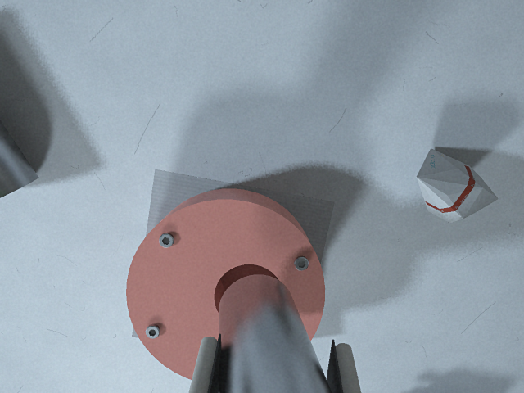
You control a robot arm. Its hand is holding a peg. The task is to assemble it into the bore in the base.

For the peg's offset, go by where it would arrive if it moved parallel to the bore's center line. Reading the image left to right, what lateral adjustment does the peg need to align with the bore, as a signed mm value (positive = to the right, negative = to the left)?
-3 mm

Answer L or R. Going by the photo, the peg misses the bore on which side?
R

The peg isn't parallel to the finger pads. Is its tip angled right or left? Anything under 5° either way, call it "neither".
left

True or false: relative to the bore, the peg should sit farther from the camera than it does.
True

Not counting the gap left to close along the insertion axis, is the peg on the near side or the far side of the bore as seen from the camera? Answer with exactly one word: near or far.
near

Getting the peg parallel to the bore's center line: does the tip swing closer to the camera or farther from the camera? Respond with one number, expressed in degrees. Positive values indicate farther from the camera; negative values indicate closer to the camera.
3

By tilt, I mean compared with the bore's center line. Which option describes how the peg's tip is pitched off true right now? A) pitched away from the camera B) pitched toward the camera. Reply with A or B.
B
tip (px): [256, 309]
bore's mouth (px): [249, 297]
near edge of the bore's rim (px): [248, 264]
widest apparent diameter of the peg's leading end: 76 px
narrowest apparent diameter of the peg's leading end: 67 px
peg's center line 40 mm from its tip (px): [270, 378]
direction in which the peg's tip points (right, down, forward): [-0.12, -0.22, 0.97]
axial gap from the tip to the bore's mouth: 14 mm
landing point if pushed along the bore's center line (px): [256, 294]
